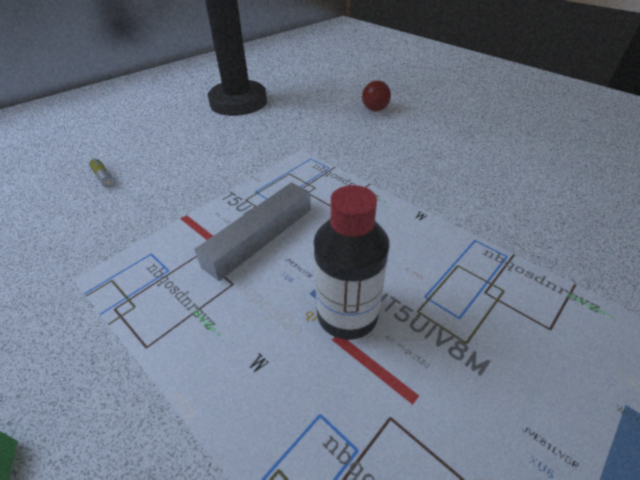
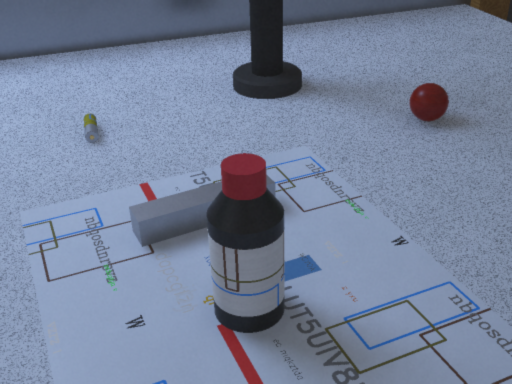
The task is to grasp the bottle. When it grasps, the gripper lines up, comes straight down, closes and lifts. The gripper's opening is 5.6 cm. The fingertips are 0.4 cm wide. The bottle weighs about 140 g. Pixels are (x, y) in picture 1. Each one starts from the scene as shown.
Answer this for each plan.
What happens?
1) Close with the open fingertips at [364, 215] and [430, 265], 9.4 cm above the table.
A finger hits the bottle on the way in.
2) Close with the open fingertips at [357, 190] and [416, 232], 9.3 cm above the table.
The fingers miss it, and close on air.
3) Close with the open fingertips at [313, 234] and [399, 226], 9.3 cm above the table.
It's held firmly, and lifts cleanly.
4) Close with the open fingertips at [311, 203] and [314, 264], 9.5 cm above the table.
The fingers miss it, and close on air.
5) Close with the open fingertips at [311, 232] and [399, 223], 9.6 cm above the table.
It's held firmly, and lifts cleanly.
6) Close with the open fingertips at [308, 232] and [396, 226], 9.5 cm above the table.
It's held firmly, and lifts cleanly.
